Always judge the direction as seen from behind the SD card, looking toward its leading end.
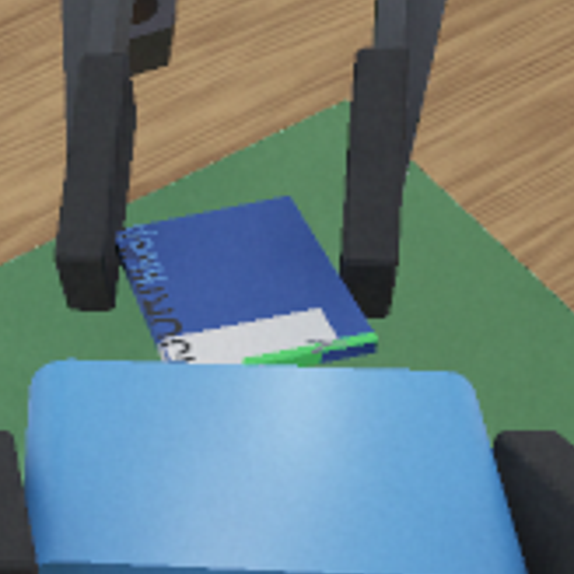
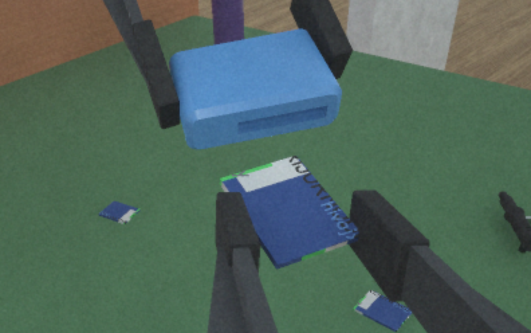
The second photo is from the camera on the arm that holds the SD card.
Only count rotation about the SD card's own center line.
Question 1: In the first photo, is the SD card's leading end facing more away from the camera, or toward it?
toward
